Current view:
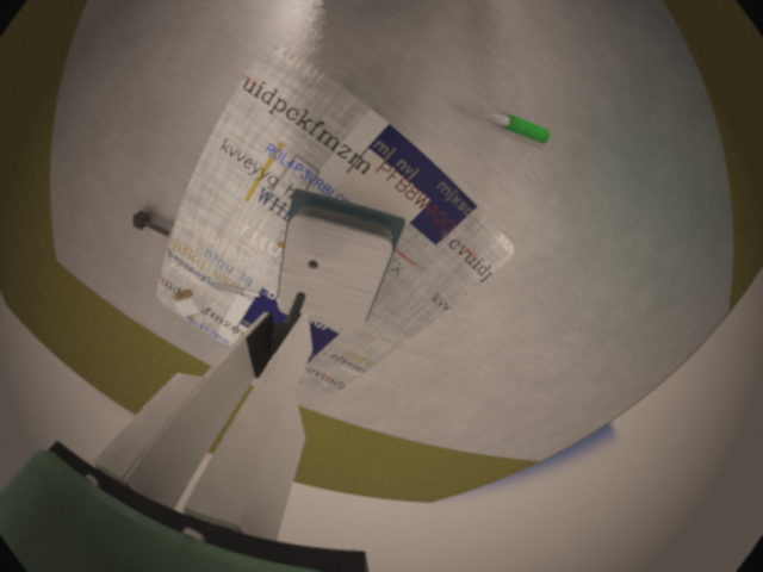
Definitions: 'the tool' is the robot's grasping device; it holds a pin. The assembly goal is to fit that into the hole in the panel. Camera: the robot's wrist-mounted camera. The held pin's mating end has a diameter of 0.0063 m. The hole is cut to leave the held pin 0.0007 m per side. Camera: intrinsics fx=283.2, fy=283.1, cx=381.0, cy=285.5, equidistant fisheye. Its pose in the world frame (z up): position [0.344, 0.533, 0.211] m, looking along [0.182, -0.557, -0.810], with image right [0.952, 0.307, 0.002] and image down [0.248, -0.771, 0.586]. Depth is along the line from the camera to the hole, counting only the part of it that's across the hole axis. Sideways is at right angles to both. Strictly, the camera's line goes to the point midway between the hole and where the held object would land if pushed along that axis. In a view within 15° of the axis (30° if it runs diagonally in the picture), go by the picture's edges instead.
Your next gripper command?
It's lined up and straight, so push it straight in.
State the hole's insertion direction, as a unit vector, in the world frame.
[0.00, 0.00, -1.00]
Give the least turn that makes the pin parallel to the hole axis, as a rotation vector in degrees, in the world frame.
[1, 1, 0]
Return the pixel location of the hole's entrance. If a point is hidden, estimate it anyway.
(313, 264)
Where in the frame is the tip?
(301, 295)
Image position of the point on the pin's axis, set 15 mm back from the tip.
(295, 310)
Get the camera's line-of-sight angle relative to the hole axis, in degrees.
34
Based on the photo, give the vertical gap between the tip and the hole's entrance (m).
0.038
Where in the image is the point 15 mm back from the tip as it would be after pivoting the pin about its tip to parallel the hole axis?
(295, 311)
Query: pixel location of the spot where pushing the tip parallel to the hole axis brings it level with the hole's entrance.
(312, 264)
